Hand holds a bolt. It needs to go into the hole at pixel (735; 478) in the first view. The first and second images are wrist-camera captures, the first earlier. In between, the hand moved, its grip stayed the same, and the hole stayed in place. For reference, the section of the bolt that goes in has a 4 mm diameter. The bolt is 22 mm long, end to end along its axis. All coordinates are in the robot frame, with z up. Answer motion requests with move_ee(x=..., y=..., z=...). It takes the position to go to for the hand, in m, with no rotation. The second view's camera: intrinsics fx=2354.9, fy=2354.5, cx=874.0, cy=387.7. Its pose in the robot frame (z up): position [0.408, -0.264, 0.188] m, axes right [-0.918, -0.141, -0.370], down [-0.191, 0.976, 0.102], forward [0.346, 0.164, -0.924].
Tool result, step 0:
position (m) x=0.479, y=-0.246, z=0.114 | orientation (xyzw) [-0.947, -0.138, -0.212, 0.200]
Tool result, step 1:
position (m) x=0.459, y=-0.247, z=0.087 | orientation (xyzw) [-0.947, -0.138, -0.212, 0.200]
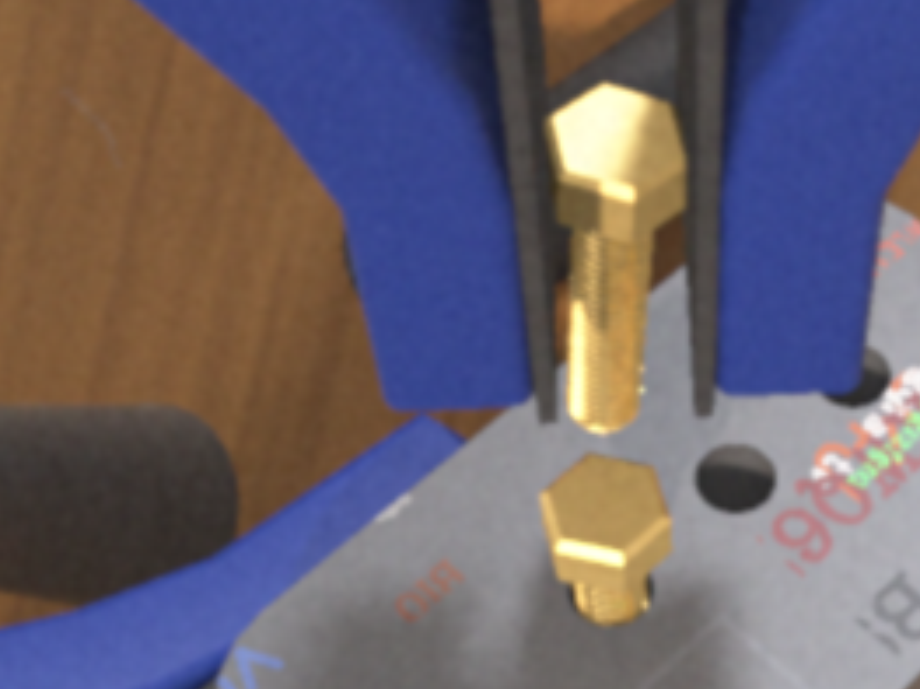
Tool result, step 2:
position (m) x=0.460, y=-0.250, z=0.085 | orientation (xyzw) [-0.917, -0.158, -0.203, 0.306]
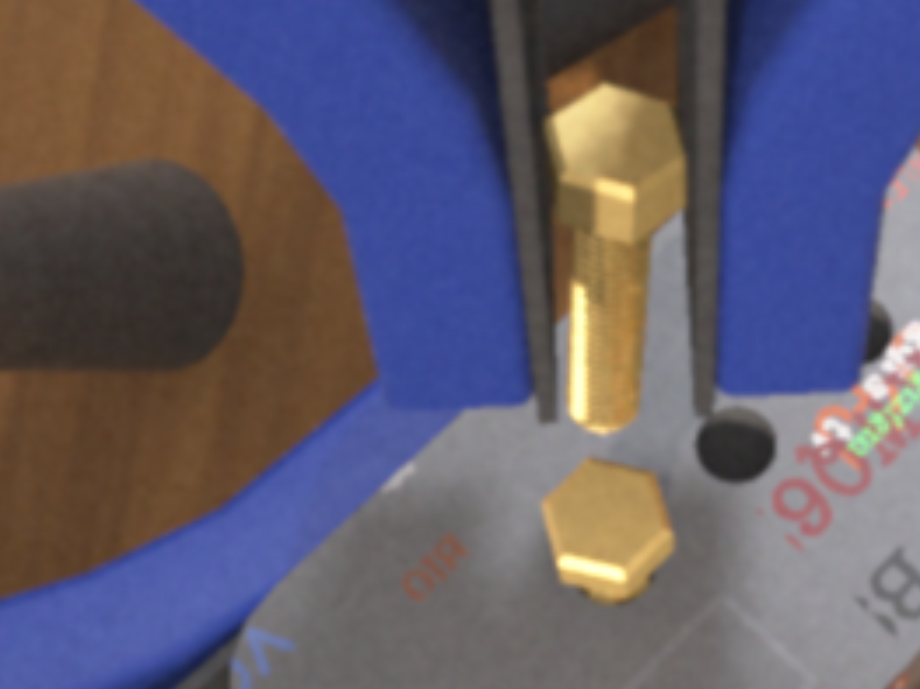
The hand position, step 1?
x=0.459, y=-0.247, z=0.087
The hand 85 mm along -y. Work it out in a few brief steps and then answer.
Now at x=0.460, y=-0.250, z=0.085
Move by x=0.000, y=-0.085, z=0.000
x: 0.460 + 0.000 = 0.460
y: -0.250 - 0.085 = -0.335
z: 0.085 + 0.000 = 0.085
Final answer: move_ee(x=0.460, y=-0.335, z=0.085)
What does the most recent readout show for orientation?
[-0.917, -0.158, -0.203, 0.306]
